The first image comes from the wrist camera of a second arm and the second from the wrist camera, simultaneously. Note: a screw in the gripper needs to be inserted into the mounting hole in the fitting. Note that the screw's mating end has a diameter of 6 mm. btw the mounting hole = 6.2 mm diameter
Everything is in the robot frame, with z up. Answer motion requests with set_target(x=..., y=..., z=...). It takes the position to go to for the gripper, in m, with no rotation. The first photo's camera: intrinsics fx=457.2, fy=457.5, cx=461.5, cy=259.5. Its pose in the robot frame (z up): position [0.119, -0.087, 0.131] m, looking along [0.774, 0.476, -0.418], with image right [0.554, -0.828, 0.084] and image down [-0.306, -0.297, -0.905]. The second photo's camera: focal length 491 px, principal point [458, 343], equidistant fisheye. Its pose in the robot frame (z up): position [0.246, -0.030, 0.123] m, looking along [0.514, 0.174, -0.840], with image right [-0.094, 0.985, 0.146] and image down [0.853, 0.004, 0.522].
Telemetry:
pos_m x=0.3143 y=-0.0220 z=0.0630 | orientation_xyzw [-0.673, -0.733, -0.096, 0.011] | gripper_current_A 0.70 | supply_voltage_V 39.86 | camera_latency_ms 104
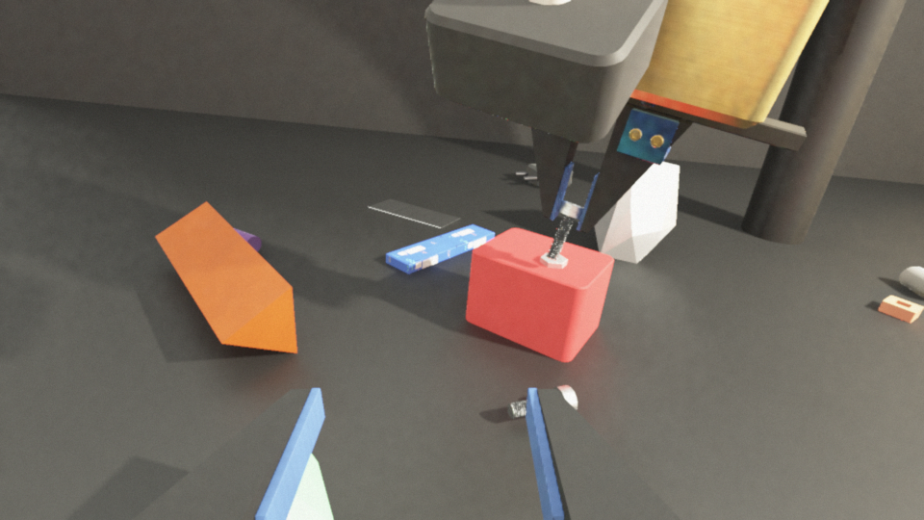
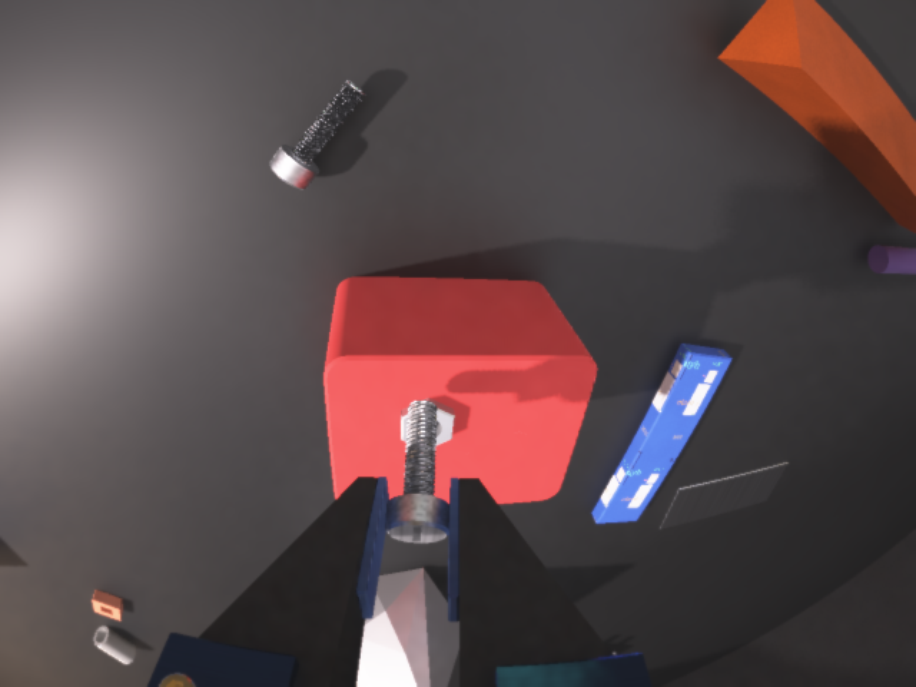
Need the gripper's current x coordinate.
0.3143 m
